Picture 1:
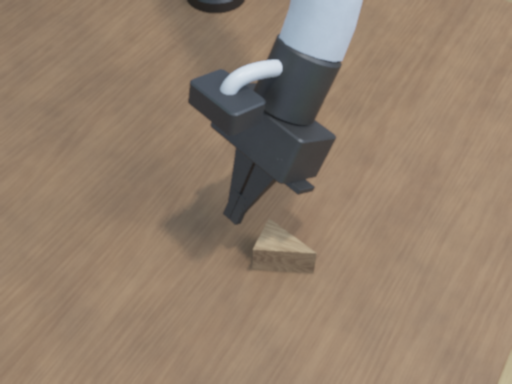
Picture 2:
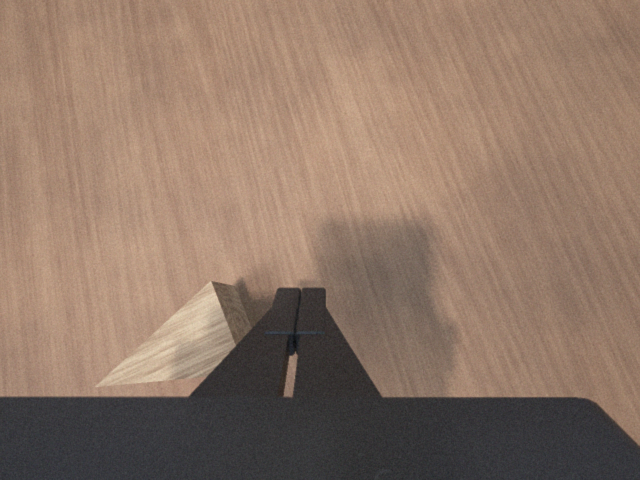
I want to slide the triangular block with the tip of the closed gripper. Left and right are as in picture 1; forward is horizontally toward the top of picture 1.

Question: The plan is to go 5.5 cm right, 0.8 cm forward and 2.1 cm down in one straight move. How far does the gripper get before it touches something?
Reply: About 2.5 cm
